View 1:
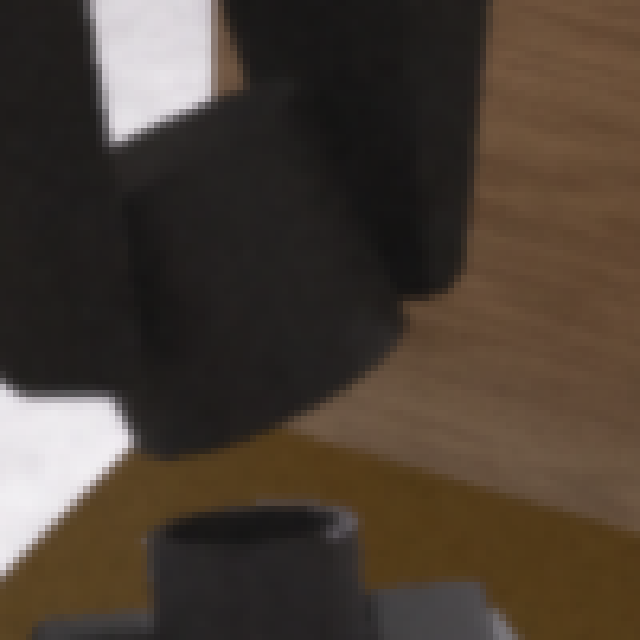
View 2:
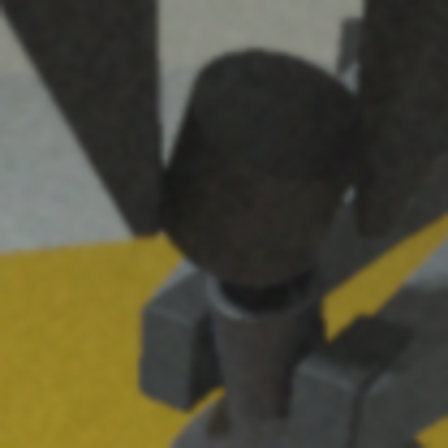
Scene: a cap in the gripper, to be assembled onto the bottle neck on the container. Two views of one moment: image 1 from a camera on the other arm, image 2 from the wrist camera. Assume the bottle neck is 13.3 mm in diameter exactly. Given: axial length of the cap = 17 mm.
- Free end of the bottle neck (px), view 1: [251, 524]
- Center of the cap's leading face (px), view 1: [272, 383]
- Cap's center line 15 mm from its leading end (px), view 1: [167, 170]
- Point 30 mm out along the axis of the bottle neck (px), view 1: [212, 43]
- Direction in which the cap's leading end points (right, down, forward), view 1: [0.42, 0.88, 0.24]
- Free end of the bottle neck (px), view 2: [264, 276]
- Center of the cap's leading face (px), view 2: [238, 219]
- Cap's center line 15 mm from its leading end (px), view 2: [278, 122]
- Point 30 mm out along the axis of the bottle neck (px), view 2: [236, 60]
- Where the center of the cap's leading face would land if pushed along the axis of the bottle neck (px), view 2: [245, 274]
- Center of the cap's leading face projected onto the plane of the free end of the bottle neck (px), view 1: [283, 519]

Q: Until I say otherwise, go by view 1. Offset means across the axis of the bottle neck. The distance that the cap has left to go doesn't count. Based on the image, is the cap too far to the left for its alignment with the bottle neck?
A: No

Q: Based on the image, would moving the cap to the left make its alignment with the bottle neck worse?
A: No

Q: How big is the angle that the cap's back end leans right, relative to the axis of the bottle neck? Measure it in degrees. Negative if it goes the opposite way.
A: -21

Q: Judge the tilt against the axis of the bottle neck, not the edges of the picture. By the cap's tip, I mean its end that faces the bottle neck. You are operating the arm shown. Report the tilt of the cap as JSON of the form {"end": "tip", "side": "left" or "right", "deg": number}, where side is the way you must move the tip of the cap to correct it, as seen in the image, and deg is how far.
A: {"end": "tip", "side": "left", "deg": 21}

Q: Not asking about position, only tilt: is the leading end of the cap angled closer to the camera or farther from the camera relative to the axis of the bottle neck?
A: Farther

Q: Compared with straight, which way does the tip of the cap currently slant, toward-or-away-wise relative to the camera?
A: Away from the camera

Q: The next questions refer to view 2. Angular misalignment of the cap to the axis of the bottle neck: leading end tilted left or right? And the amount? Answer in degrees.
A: Left, 21°

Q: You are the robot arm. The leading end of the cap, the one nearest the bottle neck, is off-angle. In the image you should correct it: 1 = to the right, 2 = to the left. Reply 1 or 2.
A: 1

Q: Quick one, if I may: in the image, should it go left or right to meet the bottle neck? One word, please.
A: right
